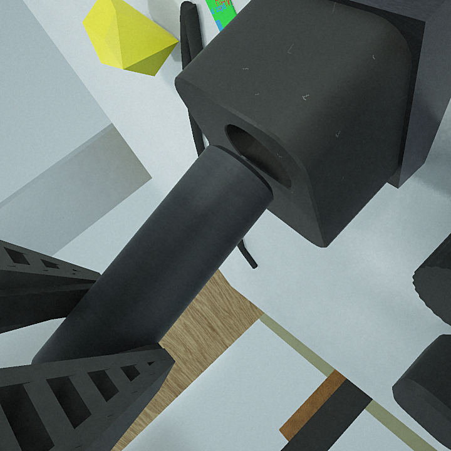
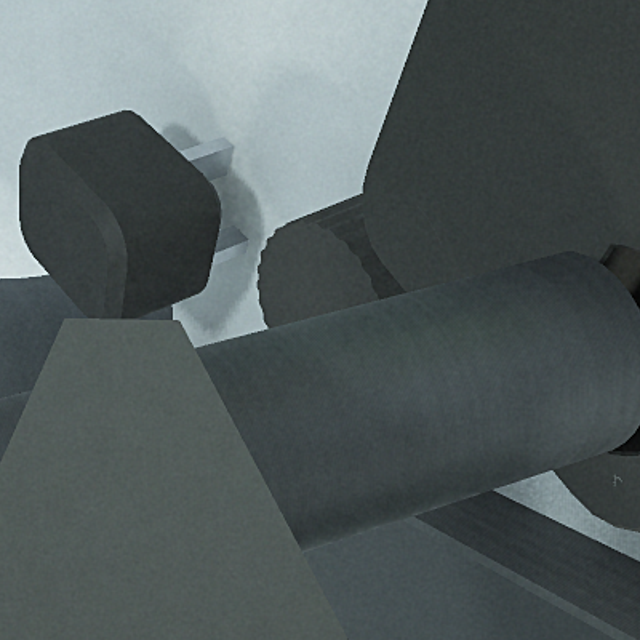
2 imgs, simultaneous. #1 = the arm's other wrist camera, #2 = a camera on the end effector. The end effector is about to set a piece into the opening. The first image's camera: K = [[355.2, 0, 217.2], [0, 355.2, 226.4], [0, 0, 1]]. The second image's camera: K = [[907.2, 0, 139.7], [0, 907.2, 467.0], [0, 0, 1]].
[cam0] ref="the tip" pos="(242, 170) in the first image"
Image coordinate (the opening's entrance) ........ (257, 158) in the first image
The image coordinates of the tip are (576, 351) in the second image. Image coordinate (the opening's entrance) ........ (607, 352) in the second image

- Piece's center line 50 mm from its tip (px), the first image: (113, 329)
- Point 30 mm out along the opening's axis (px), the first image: (172, 247)
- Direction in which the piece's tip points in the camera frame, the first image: [0.63, -0.78, 0.05]
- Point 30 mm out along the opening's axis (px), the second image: (366, 424)
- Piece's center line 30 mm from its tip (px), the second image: (315, 428)
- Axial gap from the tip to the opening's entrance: 4.4 mm
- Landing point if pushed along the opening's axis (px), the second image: (609, 342)
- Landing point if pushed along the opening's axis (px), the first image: (255, 157)
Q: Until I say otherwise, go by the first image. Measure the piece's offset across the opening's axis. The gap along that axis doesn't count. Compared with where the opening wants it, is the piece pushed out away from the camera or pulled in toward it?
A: Pushed out
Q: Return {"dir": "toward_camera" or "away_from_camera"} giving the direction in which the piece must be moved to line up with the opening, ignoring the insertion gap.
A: {"dir": "toward_camera"}
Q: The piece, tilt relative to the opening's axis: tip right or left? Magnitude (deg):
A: Left, 4°
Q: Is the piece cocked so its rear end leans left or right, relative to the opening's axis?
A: Right
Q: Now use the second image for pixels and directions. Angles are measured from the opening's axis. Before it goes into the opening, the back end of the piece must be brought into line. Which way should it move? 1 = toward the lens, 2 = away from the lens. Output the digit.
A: 1
